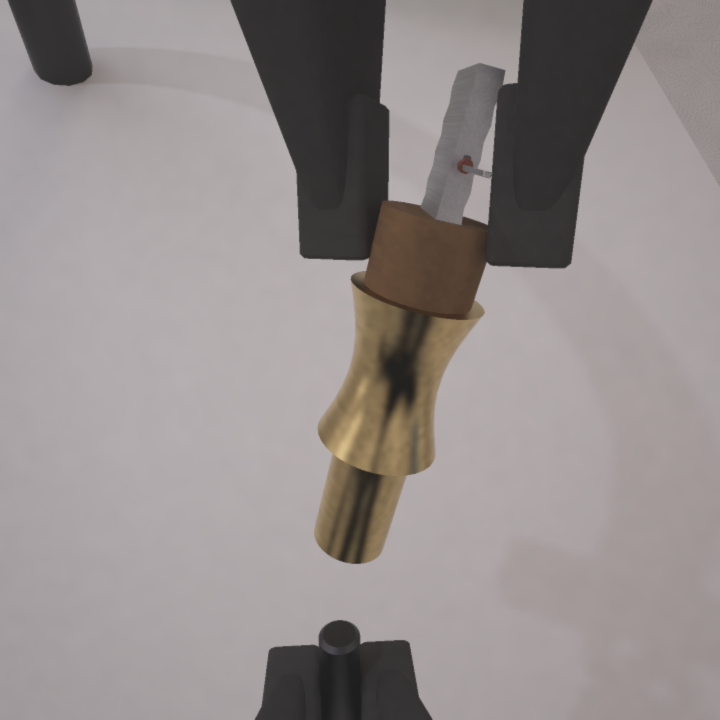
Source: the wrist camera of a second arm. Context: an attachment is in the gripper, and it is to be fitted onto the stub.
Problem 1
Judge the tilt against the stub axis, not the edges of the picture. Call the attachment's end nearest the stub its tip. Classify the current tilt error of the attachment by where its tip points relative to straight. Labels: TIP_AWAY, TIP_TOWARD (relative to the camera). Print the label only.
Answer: TIP_AWAY

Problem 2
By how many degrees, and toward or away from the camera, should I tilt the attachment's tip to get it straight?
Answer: 6 degrees, toward the camera.

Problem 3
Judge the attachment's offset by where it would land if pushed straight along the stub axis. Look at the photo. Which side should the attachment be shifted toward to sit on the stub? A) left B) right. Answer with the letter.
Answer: A

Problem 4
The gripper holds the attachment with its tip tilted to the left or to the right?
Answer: The tip is tilted to the left.

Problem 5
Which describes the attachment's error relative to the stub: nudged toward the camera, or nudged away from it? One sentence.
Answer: It's nudged away from the camera.

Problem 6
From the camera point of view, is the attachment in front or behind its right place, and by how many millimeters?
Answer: Behind, 5.8 mm

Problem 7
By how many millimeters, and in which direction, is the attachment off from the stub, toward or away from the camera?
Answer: 5.8 mm away from the camera
